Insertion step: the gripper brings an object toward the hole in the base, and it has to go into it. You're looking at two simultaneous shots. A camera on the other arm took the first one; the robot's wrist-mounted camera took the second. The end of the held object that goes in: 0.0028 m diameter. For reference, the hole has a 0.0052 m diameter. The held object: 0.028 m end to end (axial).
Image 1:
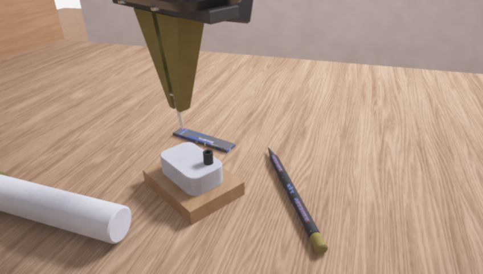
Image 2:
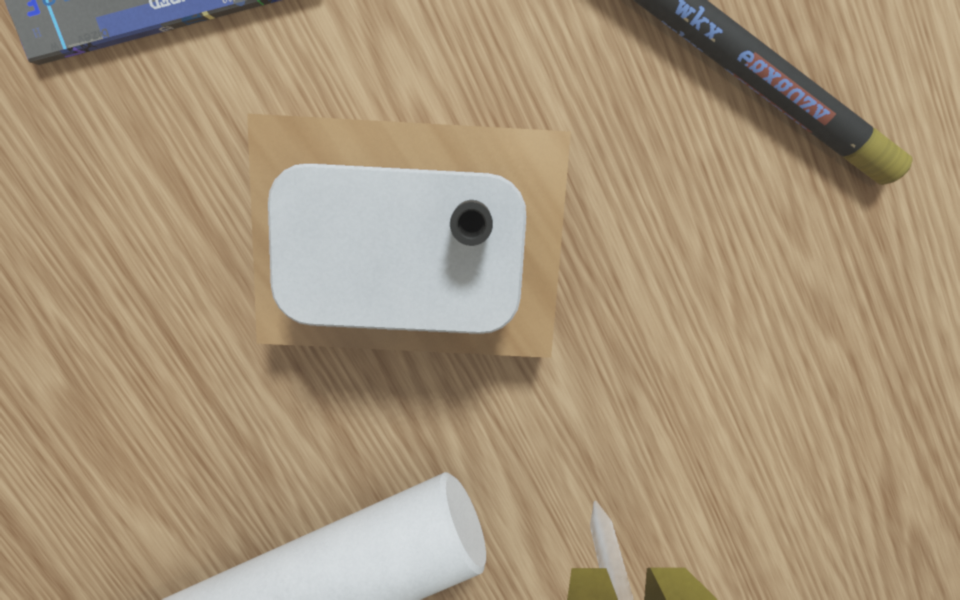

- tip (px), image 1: [182, 129]
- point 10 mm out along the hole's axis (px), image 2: [470, 229]
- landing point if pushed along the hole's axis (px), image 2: [552, 385]
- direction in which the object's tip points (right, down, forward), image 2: [0.03, -0.32, 0.95]
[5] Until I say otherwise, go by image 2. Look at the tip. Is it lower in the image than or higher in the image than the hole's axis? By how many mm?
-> 33 mm lower
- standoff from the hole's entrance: 40 mm
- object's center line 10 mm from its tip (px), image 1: [179, 117]
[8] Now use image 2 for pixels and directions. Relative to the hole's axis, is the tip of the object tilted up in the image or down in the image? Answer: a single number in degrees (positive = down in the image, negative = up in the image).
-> -6
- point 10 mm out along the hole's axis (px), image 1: [207, 141]
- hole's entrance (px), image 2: [471, 224]
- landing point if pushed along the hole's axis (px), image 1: [188, 177]
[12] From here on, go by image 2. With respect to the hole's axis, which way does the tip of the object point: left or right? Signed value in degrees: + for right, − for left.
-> +2
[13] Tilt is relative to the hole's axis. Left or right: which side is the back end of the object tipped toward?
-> Left
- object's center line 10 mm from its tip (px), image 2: [610, 562]
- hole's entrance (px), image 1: [207, 152]
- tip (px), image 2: [595, 502]
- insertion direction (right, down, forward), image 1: [0.02, 0.87, 0.49]
